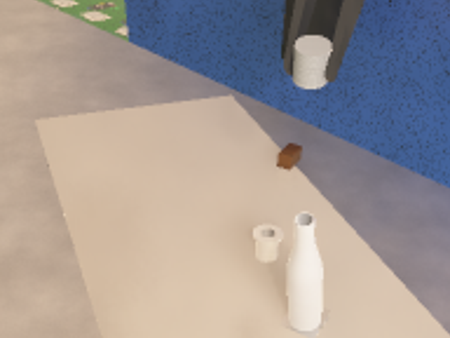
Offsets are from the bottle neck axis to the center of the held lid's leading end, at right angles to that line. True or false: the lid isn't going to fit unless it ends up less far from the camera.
True
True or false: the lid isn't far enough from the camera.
False
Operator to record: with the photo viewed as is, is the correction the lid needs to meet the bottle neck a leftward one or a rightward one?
Leftward
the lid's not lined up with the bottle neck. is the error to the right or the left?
to the right
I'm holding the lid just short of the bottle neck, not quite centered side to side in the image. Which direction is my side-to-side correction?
Leftward.
